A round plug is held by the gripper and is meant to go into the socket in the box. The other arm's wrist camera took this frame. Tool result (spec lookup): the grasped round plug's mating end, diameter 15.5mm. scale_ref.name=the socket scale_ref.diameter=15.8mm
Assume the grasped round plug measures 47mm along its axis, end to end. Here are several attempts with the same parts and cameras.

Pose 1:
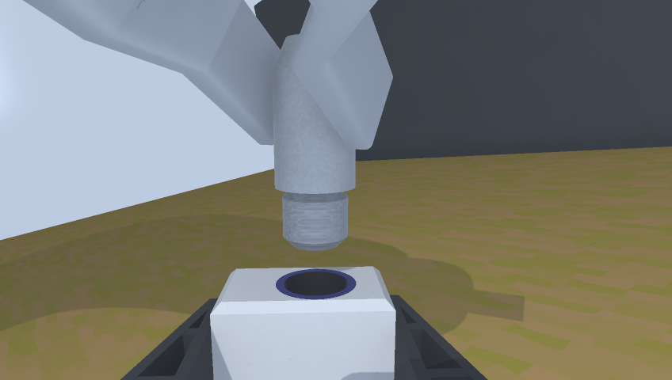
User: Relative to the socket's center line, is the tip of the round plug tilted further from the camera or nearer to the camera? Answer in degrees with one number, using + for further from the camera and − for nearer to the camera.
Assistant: 0
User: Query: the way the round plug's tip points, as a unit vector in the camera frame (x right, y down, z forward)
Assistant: [0.00, 0.98, 0.19]

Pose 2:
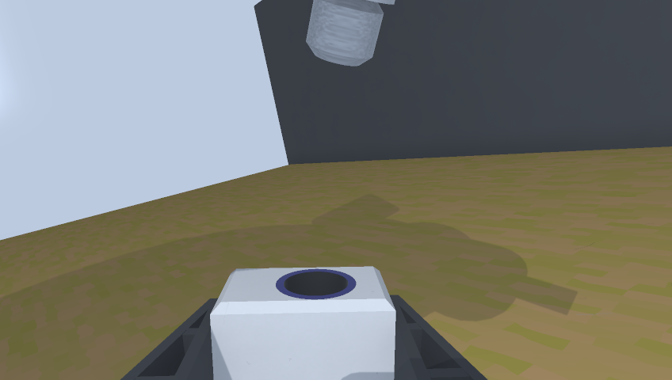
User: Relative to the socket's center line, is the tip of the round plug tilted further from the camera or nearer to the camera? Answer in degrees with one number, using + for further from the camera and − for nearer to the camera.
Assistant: 17
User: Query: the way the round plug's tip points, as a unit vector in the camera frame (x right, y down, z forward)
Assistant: [-0.22, 0.86, 0.46]

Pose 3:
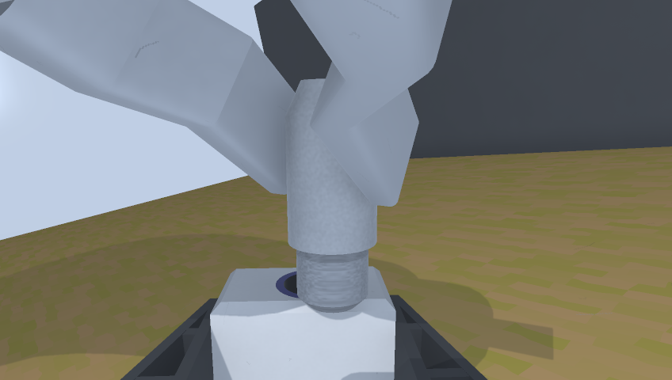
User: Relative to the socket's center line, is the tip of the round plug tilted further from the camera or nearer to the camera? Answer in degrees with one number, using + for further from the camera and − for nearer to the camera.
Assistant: 0
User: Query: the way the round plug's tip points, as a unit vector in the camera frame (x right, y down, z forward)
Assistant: [0.00, 0.98, 0.20]

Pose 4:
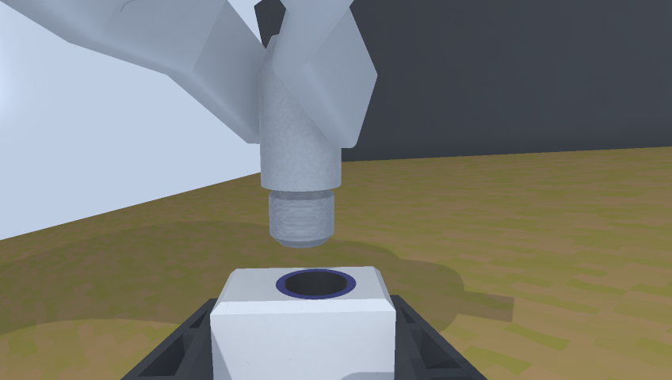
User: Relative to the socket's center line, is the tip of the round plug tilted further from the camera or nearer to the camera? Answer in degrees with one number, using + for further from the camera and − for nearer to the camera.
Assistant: 0
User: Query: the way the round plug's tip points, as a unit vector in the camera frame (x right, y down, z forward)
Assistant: [0.00, 0.98, 0.19]

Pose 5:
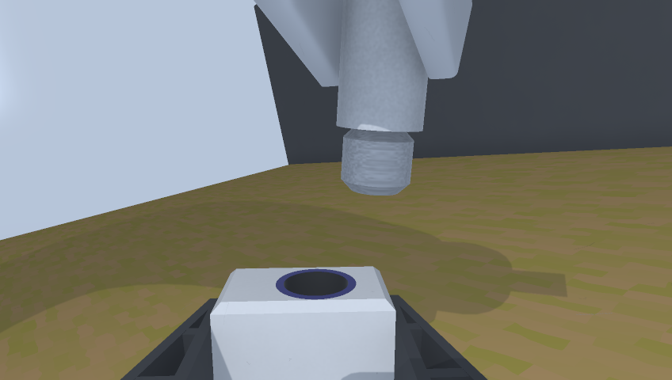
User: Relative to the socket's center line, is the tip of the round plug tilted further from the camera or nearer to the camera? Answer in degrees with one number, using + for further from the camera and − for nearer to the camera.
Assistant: 2
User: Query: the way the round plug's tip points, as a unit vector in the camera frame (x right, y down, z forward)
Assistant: [-0.05, 0.97, 0.23]

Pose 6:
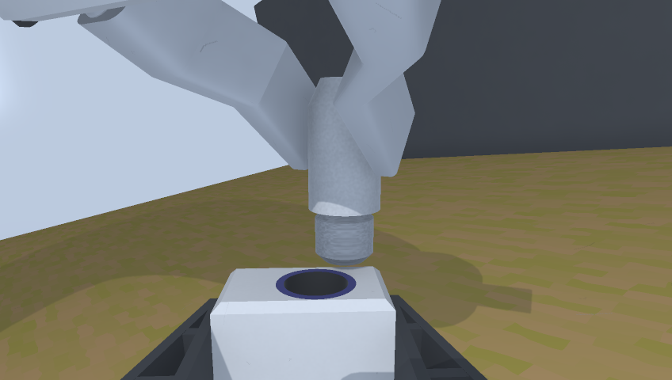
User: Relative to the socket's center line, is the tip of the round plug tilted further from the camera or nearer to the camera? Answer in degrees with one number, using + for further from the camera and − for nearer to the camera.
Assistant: 0
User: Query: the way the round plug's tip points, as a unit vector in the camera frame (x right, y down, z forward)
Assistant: [0.00, 0.98, 0.19]

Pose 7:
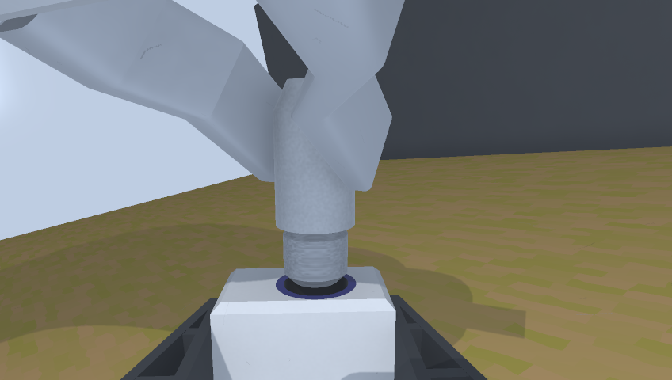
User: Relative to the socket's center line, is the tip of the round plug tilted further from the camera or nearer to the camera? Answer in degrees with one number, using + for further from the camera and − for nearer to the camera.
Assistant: 0
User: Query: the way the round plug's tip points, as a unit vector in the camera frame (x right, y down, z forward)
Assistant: [0.00, 0.98, 0.19]
